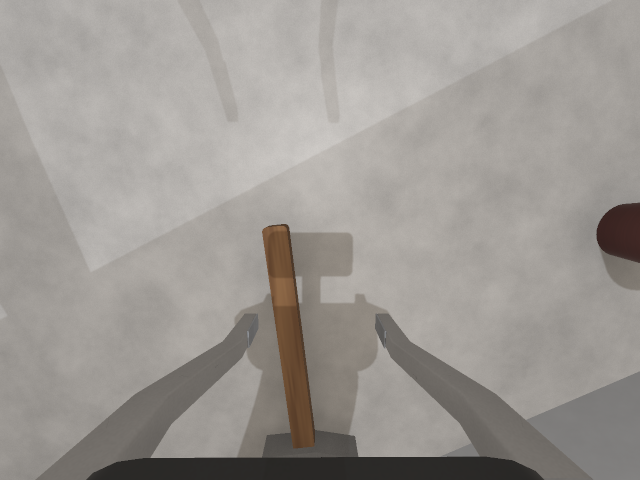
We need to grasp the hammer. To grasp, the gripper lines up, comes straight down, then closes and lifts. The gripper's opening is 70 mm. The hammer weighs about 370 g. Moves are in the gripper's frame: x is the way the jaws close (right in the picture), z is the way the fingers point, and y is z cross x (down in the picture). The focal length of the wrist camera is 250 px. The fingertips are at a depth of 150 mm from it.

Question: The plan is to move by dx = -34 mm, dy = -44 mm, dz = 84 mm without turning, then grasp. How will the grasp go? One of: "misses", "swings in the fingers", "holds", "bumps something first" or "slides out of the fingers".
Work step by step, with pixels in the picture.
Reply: Open fingertips: [241, 230] and [318, 231]
Their height above the table: 7 mm
Way in: clear.
The fingers overlap it by 11 mm from their tips.
Width at the pads: 21 mm
Once gripped, the pads press on it head-on.
Weight: about 370 g
Center of mass: [300, 437], 212 mm horizontally from the middle of where it's gripped
That's more twist than the pads can resist.
Answer: swings in the fingers

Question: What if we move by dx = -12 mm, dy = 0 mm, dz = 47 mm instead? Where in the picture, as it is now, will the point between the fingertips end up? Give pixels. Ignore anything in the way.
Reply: [302, 292]

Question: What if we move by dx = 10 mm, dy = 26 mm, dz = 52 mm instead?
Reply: [329, 320]
